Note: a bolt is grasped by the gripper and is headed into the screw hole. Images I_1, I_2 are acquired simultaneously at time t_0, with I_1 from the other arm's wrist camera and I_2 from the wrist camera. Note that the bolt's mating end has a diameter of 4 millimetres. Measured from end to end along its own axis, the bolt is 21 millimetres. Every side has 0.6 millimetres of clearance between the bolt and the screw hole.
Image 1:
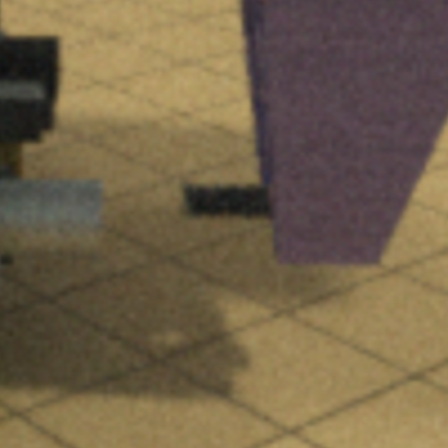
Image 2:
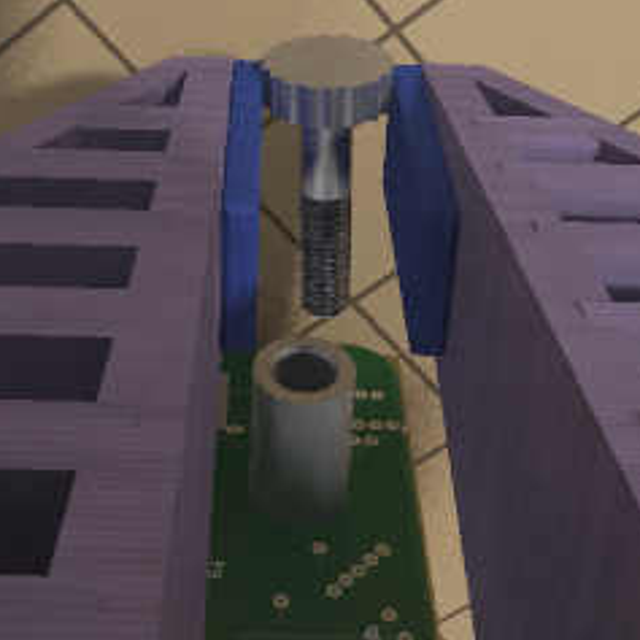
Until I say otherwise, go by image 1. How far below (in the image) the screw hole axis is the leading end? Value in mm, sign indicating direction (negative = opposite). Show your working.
Leading end at x=182, y=200, screw hole at x=101, y=219
Gap along the axis ≈ 8.7 mm
Pushed straight in, it lands at x=102, y=198
Its miss has a component of 21.3 px toward the top of the picture
Scale that way ≈ 9.15 px/mm
Offset = 21.3 / 9.15 = 2.3 mm
Final answer: -2.3
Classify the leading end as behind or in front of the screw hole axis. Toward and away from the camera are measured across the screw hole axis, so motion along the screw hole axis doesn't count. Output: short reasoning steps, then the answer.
Image 1: leading end at x=182, y=200, screw hole at x=101, y=219
Image 2: leading end at x=324, y=304, screw hole at x=304, y=368
Let g be the gap along the axis, d the offset away from image 1's camera, and s the offset downward in image 1
s ≈ -2.3 mm
In image 1 it looks 8.8 mm out along the axis: 1.0 g - 0.01 d = 8.8
In image 2 it looks 1.3 mm across the axis (right is positive): -0.95 d + 0.33 s = 1.3
Solving: g = 8.8 mm, d = -2.2 mm
Final answer: In front
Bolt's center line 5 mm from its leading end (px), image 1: x=227, y=201
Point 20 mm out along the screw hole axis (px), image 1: x=282, y=224
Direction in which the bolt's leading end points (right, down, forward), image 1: [-1.00, -0.01, -0.01]
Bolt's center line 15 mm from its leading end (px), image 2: x=326, y=135
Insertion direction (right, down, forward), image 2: [-0.03, 0.92, 0.40]
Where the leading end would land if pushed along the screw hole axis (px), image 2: x=319, y=392
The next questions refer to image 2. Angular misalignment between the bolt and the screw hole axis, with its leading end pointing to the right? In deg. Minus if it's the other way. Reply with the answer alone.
+2
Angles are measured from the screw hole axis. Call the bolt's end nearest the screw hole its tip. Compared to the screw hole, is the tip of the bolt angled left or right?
Right.
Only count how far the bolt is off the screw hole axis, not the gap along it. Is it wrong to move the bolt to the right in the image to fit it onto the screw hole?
Yes
